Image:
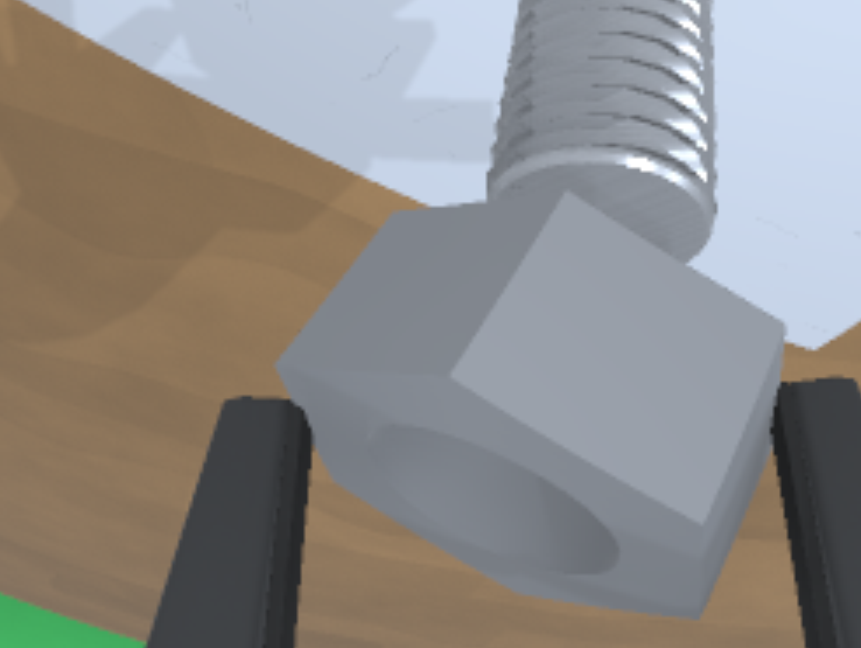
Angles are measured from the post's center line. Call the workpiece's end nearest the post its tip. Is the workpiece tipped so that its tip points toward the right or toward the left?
Its tip points toward the right.

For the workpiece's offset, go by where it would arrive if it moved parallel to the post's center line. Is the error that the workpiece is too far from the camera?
Yes

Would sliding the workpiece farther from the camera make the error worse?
Yes

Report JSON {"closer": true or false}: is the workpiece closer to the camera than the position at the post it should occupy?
{"closer": false}

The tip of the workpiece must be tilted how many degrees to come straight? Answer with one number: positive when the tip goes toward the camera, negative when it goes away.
+2°

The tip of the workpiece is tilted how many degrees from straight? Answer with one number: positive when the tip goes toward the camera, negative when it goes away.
-2°
